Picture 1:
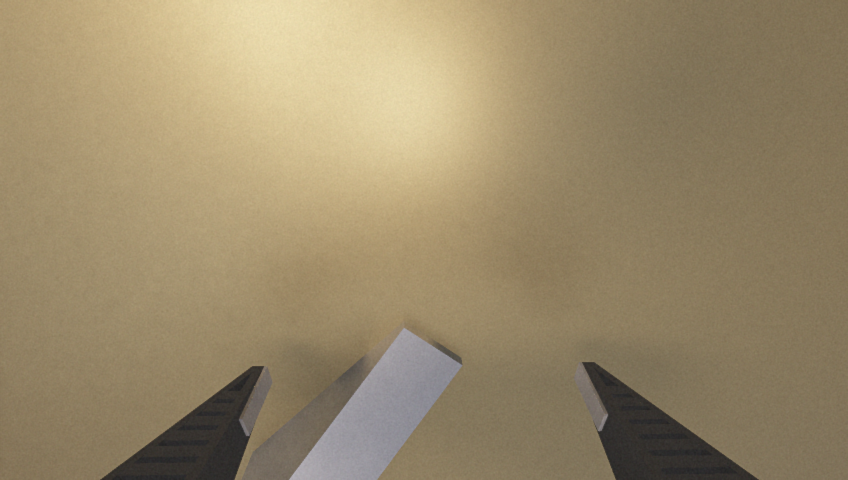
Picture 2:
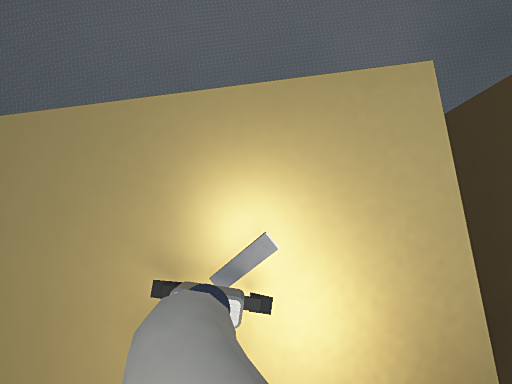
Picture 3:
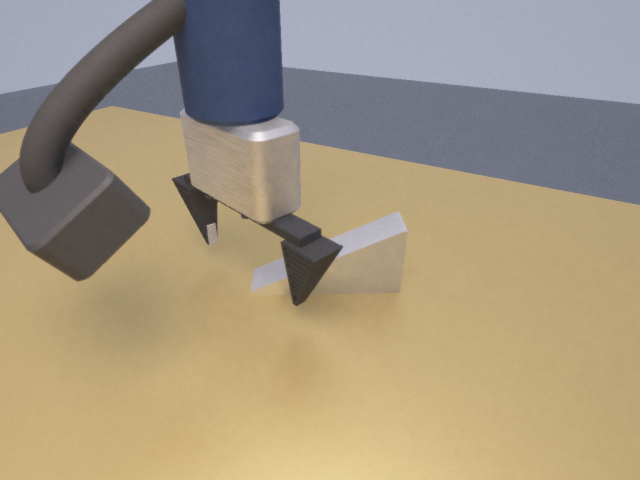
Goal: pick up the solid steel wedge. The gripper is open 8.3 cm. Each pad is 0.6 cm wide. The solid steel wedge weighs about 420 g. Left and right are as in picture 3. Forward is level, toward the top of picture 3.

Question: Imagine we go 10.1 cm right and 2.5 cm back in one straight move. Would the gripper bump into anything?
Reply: Yes.
